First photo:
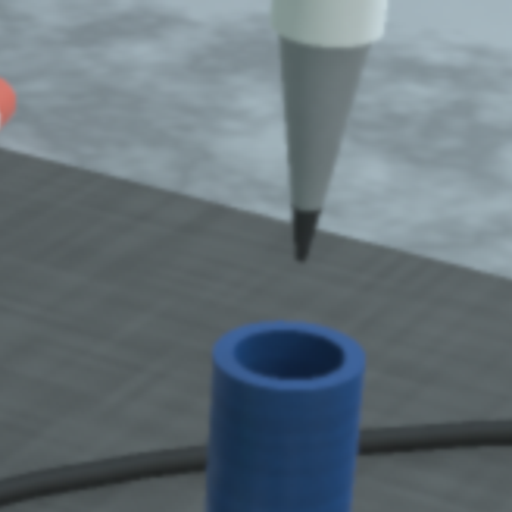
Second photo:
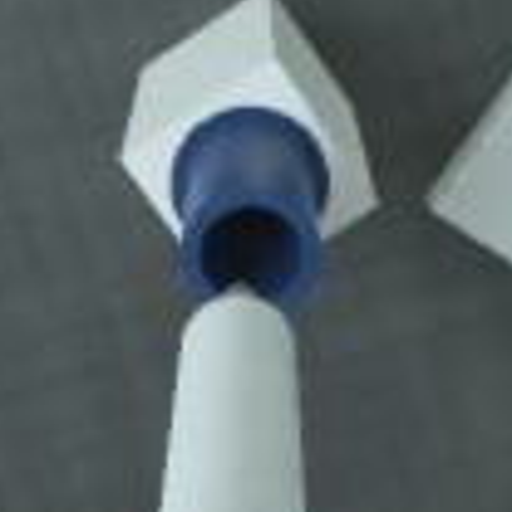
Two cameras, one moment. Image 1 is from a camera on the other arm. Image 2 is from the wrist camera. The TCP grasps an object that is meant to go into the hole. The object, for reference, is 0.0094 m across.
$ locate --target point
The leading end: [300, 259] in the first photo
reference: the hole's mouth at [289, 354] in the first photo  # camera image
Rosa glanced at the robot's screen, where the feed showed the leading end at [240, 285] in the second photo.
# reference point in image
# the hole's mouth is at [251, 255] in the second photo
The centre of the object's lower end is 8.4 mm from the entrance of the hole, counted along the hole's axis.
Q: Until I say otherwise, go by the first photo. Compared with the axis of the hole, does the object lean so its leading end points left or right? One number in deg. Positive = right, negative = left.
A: -2
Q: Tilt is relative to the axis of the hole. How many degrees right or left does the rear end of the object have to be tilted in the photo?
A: 2° left.
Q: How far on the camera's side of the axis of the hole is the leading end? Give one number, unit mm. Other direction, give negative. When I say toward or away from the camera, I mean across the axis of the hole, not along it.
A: -1.1
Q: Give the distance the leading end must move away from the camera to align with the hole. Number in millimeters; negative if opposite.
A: -1.1
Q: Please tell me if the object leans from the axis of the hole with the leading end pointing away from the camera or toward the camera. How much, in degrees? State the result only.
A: away, 1 degree
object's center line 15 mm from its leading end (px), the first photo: [319, 88]
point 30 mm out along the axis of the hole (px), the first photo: [314, 10]
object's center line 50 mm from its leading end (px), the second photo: [234, 479]
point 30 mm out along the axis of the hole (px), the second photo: [253, 358]
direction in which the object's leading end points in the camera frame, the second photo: [0.03, -0.22, 0.97]
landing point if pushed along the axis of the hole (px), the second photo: [240, 259]
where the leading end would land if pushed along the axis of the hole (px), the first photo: [294, 349]
